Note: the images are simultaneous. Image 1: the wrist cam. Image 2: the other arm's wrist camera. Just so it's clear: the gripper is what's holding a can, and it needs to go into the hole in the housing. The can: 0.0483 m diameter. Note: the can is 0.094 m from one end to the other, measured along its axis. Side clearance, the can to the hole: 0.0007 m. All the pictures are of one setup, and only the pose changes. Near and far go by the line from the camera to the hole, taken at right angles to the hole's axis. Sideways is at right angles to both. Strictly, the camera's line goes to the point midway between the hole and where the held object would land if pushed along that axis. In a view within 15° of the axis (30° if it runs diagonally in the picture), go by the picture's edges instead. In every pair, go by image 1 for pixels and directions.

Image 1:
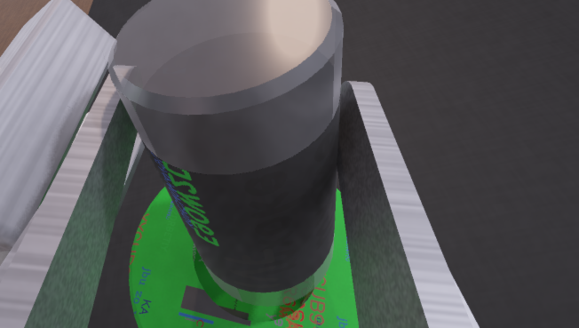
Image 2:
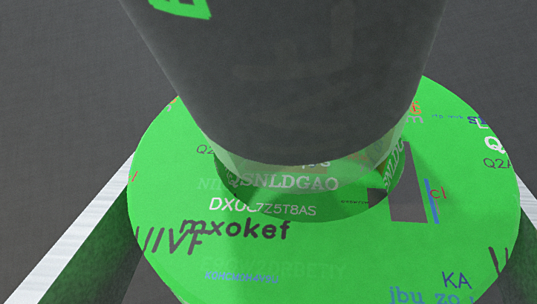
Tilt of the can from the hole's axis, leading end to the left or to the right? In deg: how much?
Right, 14 degrees
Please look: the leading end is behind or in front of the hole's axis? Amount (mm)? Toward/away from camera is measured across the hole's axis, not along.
Behind, 2.0 mm
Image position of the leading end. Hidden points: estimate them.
(265, 239)
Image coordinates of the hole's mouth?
(256, 250)
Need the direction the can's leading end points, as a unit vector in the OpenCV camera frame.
[0.21, 0.70, 0.69]
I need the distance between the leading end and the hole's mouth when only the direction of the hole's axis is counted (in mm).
9.2 mm

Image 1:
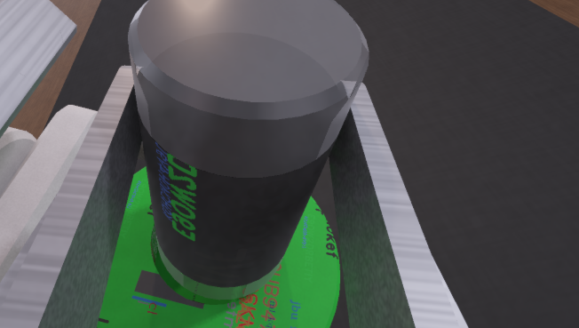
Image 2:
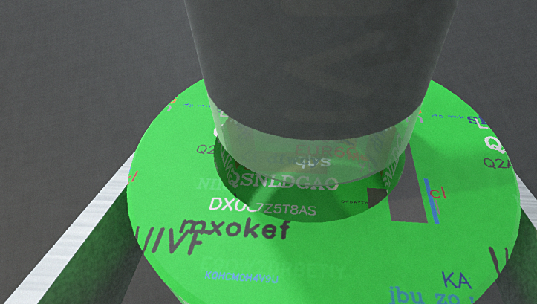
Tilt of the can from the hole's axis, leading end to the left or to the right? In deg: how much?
Left, 1 degree
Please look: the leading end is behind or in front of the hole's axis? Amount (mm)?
In front, 1.1 mm
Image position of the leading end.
(220, 234)
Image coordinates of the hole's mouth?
(213, 237)
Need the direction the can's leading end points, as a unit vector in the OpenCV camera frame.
[-0.04, 0.68, 0.73]
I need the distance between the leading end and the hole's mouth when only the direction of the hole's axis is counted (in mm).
5.5 mm

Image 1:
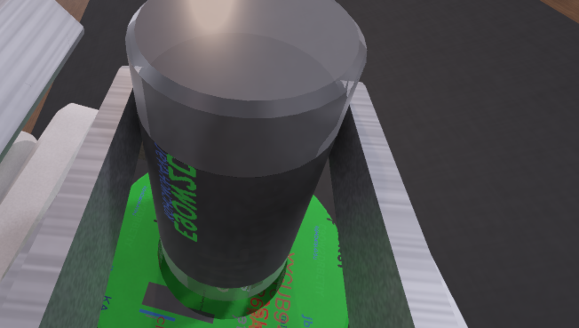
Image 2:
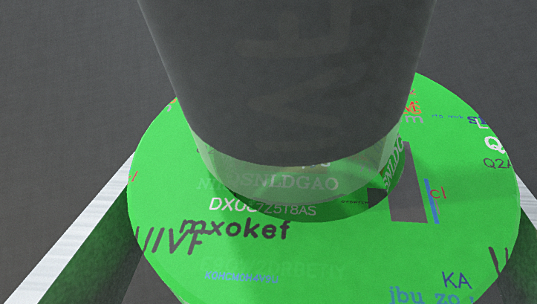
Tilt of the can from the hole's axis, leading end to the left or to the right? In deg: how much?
Right, 2 degrees
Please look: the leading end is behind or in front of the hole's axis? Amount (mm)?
Behind, 3.3 mm
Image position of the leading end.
(224, 235)
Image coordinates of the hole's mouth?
(222, 247)
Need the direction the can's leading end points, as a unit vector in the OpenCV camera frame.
[-0.01, 0.69, 0.73]
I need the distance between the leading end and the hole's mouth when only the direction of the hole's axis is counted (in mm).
3.9 mm

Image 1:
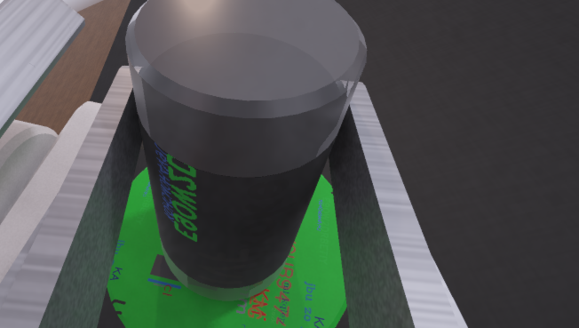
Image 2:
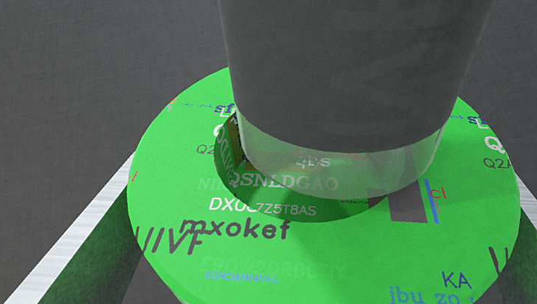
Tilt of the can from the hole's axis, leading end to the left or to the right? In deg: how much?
Left, 5 degrees
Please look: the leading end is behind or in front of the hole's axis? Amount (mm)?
In front, 6.6 mm
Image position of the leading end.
(224, 235)
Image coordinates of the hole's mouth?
(227, 222)
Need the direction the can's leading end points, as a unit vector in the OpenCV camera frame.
[-0.01, 0.69, 0.73]
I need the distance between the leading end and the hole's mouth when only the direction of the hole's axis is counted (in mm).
2.5 mm

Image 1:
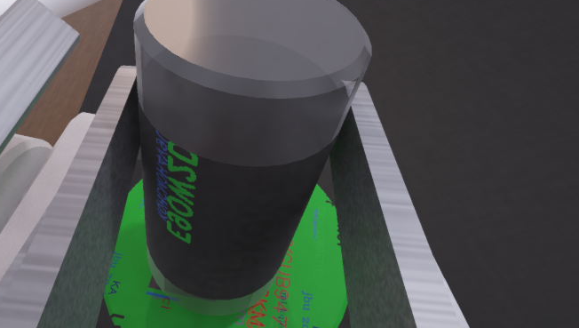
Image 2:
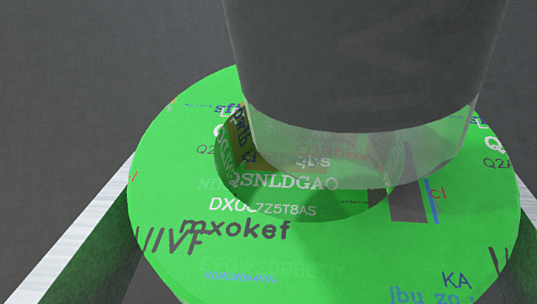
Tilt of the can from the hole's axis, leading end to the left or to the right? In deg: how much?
Left, 9 degrees
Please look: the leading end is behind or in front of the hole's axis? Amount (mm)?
In front, 9.4 mm
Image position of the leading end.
(213, 248)
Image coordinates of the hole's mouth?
(224, 232)
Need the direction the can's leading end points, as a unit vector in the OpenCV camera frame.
[-0.08, 0.74, 0.67]
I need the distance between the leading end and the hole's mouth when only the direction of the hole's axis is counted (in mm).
7.7 mm

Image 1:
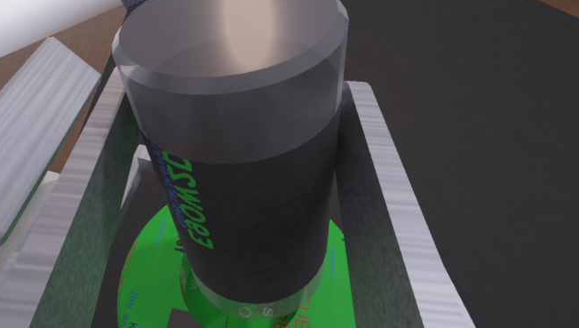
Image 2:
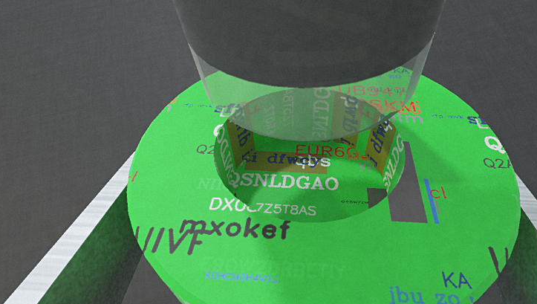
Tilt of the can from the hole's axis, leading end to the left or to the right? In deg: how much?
Right, 5 degrees
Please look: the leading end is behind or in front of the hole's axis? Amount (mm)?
In front, 0.1 mm
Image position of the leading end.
(256, 252)
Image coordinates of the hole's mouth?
(241, 272)
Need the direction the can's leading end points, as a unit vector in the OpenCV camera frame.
[0.15, 0.75, 0.64]
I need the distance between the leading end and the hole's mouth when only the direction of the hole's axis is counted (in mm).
18.1 mm
